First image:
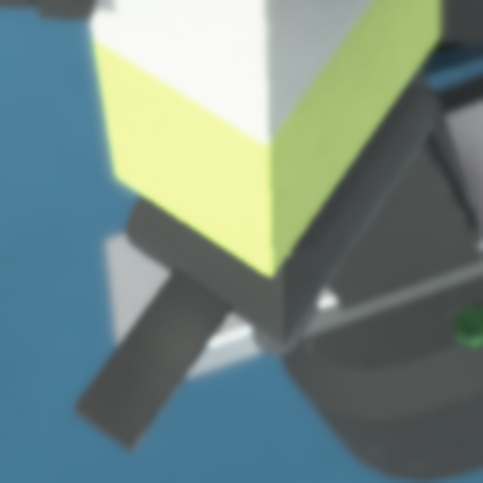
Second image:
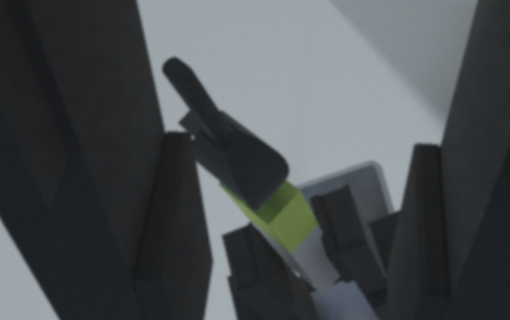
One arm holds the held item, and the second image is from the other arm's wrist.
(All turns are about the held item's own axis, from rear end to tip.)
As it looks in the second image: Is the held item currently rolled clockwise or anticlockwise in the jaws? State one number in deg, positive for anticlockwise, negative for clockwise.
31
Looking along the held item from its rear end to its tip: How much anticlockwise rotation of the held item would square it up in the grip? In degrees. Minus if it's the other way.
31
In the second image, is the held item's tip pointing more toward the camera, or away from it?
toward
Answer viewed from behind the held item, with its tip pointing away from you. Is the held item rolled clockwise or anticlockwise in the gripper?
clockwise
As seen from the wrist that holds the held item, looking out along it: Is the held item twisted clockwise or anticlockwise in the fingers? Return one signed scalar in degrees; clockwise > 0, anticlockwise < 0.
31
